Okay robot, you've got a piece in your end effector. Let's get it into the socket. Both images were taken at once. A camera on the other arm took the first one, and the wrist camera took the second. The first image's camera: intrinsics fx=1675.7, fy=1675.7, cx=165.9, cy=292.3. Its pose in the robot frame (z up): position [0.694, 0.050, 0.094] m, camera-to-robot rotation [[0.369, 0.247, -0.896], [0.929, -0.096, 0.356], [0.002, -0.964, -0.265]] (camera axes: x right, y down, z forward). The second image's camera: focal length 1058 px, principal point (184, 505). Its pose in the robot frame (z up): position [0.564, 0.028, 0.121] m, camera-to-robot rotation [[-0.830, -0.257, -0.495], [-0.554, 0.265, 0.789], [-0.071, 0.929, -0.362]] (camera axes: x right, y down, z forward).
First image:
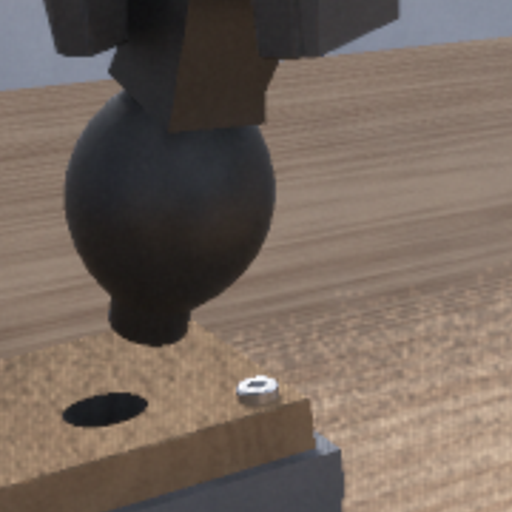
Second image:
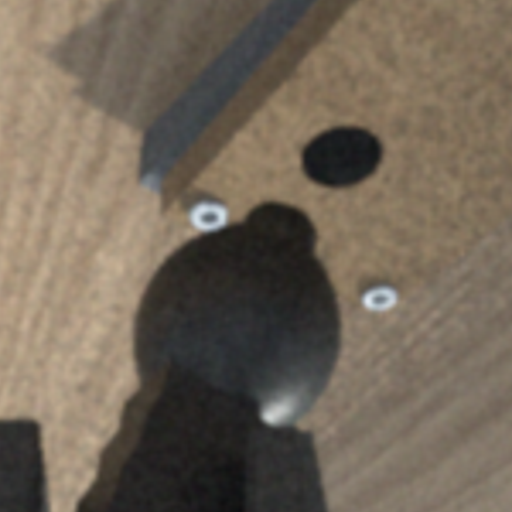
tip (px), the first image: (147, 325)
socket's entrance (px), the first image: (104, 409)
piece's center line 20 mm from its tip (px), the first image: (169, 198)
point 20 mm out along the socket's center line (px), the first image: (83, 278)
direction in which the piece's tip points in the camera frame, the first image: [-0.15, 0.85, 0.51]
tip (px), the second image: (281, 229)
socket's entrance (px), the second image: (341, 157)
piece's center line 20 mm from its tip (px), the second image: (238, 333)
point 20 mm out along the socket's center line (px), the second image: (353, 260)
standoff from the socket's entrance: 14 mm
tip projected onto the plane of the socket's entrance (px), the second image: (276, 160)
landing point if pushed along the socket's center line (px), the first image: (161, 416)
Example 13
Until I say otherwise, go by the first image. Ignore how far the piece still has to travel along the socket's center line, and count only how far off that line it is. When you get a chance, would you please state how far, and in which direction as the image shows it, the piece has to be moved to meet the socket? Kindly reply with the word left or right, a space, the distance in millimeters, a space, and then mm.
left 8 mm
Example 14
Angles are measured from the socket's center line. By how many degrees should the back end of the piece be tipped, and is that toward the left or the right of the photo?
15.2°, toward the left.
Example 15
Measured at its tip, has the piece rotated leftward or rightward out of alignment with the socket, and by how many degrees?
Leftward, 15.2°
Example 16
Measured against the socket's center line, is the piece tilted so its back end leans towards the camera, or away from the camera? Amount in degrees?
13.8° towards
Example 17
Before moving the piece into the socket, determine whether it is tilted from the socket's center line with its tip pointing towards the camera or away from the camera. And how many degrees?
13.8° away
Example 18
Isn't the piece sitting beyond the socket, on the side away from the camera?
No
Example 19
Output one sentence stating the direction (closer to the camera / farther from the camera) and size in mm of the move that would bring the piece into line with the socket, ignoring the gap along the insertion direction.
Move it 6 mm farther from the camera.
